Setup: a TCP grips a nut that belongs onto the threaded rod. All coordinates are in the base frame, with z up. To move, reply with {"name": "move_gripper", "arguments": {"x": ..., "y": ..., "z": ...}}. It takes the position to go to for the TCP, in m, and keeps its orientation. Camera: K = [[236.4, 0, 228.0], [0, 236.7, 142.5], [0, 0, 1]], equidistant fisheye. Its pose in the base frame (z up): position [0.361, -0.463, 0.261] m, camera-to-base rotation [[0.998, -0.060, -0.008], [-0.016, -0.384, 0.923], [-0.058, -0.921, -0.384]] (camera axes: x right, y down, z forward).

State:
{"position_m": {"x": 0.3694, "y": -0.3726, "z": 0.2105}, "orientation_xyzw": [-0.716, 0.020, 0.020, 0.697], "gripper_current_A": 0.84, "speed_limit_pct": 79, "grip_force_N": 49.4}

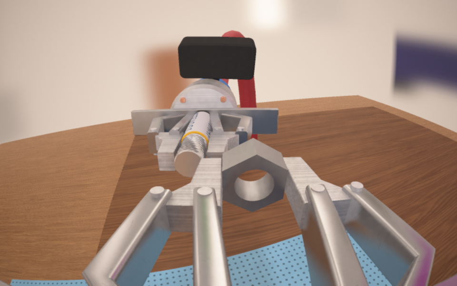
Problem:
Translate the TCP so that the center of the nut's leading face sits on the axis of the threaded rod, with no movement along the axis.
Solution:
{"name": "move_gripper", "arguments": {"x": 0.3389, "y": -0.3727, "z": 0.2075}}
